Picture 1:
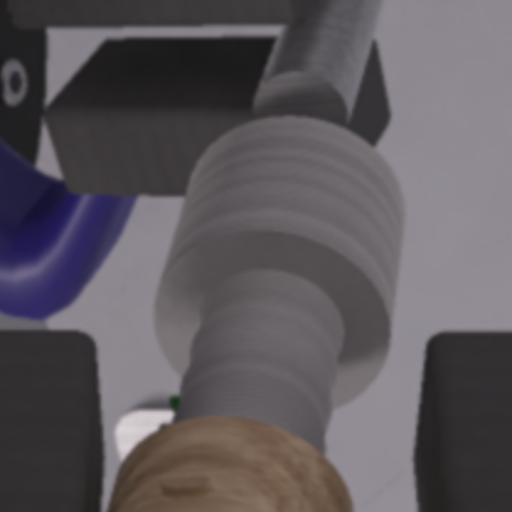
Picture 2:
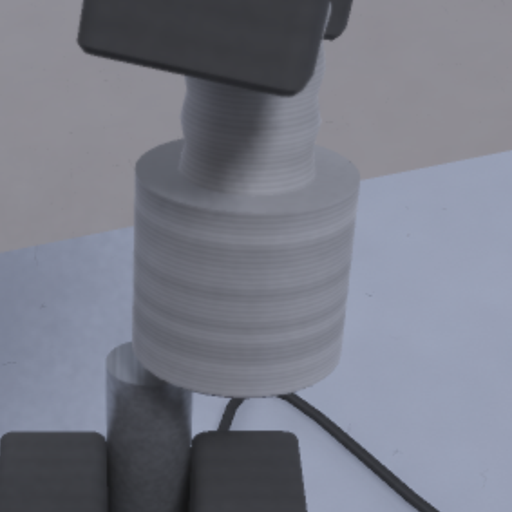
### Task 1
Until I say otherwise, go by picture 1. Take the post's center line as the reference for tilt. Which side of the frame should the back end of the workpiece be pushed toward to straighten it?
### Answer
Left

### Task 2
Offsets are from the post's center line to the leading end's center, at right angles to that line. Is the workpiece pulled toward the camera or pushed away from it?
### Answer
pushed

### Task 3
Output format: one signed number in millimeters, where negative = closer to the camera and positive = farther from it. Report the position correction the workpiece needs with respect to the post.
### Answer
-6.9

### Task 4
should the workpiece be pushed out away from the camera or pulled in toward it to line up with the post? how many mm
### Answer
pulled in toward the camera, 6.9 mm

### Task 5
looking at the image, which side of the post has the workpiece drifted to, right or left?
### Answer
right

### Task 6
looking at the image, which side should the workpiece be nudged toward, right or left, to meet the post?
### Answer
left

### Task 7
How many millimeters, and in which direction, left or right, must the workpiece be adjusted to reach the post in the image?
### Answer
1.9 mm, left
